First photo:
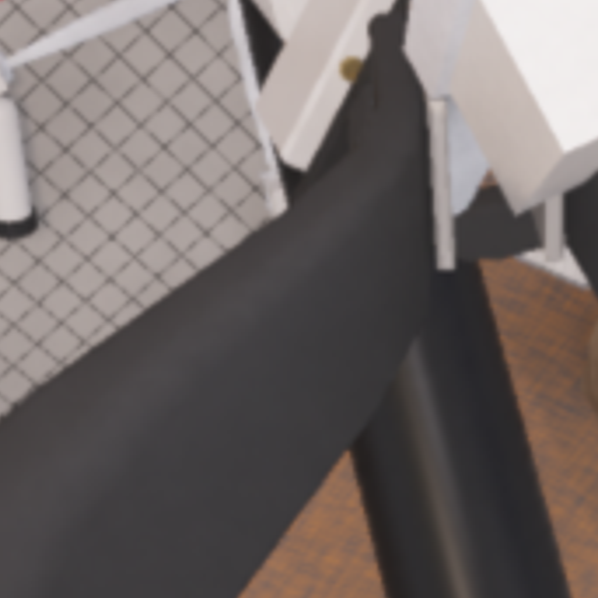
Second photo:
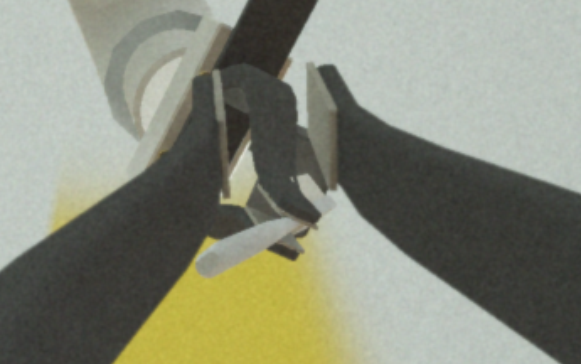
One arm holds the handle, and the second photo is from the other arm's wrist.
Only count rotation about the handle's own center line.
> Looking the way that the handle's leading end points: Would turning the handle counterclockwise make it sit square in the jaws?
no

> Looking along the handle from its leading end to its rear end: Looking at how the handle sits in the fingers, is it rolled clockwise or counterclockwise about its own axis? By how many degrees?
22° clockwise

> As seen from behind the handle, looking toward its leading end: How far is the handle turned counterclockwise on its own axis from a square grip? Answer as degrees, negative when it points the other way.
22

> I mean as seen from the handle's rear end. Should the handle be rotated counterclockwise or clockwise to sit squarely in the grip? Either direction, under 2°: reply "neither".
clockwise
